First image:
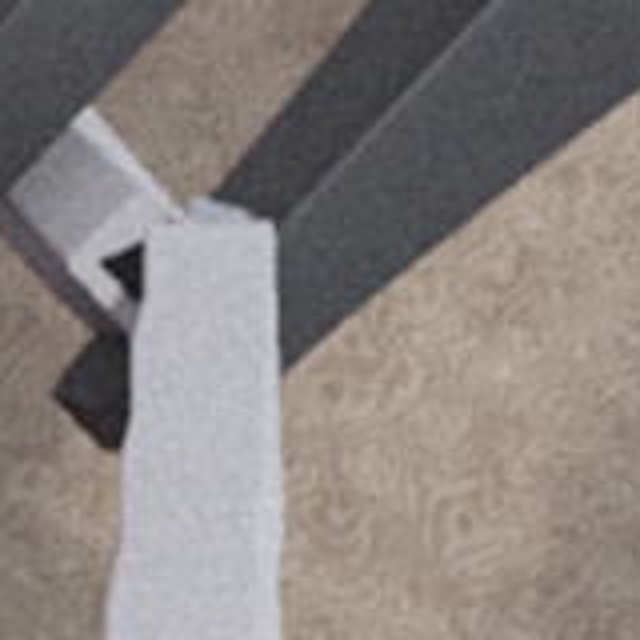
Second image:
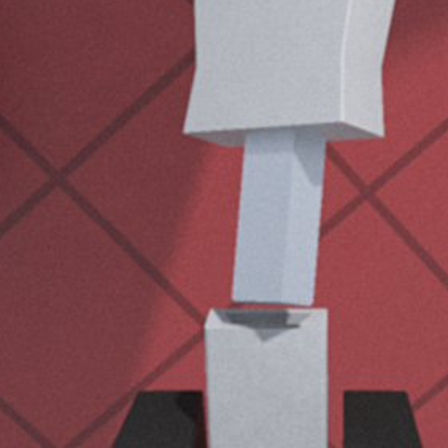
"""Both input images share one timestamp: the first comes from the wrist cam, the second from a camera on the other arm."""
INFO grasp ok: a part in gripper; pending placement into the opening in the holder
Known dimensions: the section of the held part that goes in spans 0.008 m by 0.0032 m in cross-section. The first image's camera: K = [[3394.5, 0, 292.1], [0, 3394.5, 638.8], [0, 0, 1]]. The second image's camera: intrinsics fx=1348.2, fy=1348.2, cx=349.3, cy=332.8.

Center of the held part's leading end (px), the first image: (222, 256)
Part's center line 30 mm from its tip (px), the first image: (207, 518)
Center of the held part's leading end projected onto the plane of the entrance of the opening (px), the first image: (209, 244)
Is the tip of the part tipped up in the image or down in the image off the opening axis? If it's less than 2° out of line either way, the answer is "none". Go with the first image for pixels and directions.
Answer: Up
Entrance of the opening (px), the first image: (165, 291)
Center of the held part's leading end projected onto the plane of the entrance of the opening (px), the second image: (267, 330)
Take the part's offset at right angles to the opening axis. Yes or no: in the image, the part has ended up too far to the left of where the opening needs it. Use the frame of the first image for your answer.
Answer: No
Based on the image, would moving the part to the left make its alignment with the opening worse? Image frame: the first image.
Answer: No
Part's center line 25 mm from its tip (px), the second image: (289, 34)
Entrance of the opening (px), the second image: (267, 318)
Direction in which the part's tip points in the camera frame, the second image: [-0.08, 1.00, -0.05]
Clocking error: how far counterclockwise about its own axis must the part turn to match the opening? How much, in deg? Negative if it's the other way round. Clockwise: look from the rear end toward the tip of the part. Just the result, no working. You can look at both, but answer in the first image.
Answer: +36
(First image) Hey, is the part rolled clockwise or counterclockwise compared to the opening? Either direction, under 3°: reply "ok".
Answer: Clockwise
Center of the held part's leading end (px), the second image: (267, 303)
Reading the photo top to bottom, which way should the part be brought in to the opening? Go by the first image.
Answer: Toward the bottom
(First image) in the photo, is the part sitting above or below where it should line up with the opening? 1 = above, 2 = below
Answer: 1
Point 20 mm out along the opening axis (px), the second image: (262, 106)
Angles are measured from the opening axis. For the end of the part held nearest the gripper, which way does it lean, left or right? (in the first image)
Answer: left
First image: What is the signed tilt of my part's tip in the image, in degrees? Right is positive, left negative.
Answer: 19°
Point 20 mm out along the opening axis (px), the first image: (276, 394)
